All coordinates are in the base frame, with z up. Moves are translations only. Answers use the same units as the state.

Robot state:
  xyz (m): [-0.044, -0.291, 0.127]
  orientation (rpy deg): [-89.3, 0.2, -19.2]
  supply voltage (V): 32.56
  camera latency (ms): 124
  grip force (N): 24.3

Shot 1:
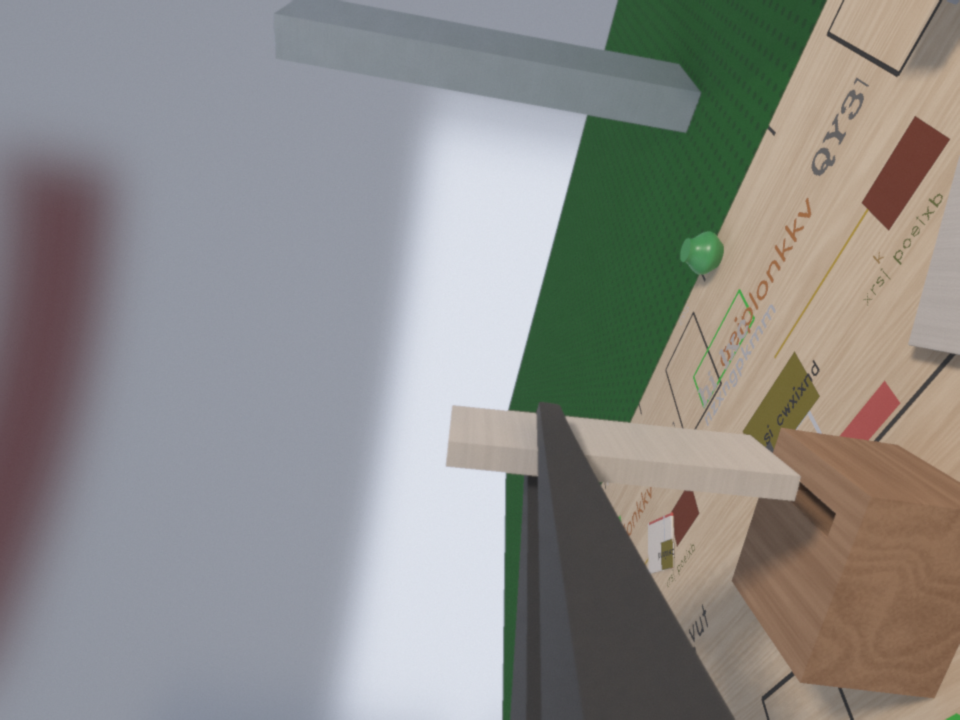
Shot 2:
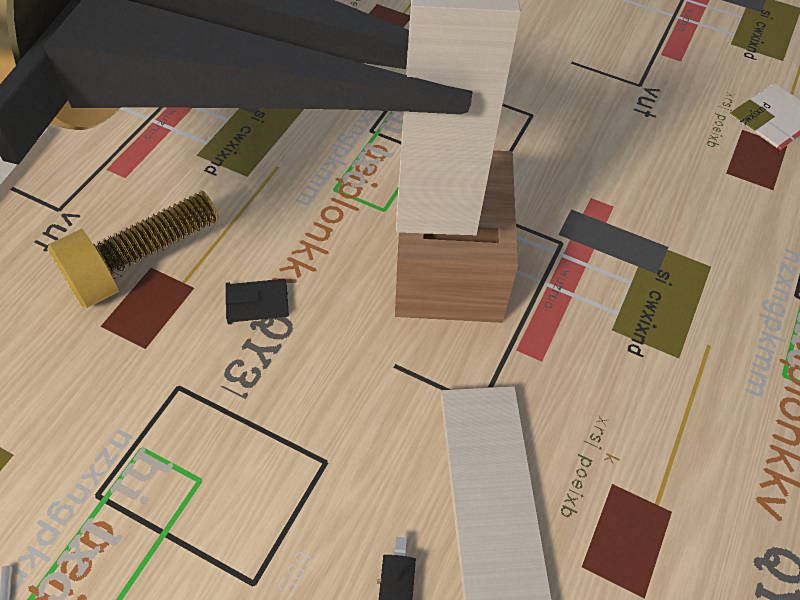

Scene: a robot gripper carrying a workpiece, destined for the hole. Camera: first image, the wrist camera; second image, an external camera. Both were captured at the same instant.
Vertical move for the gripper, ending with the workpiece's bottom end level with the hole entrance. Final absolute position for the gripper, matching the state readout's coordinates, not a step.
[-0.044, -0.291, 0.107]
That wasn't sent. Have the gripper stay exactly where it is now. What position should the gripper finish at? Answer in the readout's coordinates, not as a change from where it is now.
[-0.044, -0.291, 0.127]
